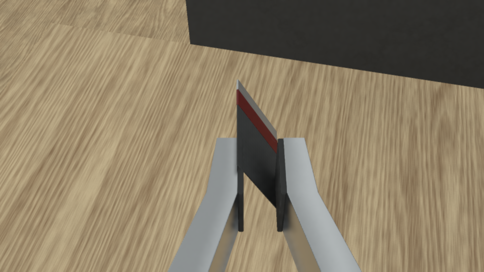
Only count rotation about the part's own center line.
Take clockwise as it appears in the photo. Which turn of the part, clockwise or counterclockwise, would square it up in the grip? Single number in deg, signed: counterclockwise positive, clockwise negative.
-28

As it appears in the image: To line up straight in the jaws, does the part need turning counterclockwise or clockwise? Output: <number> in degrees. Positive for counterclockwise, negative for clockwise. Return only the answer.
-28
